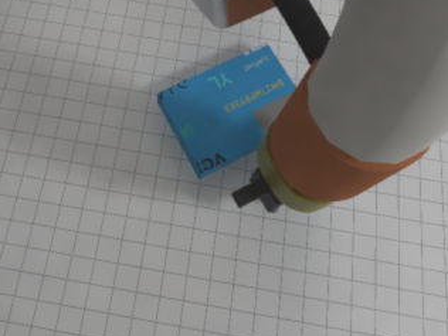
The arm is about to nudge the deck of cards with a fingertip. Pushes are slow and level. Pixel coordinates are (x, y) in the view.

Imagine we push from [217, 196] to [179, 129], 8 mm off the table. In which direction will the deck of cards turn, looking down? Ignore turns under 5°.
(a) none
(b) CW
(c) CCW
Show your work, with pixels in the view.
In the view, it goes mostly up.
The center of mass is at [233, 108].
The push's line passes left of the center of mass.
Pushing up, left of the center of mass, turns it clockwise.
Answer: b
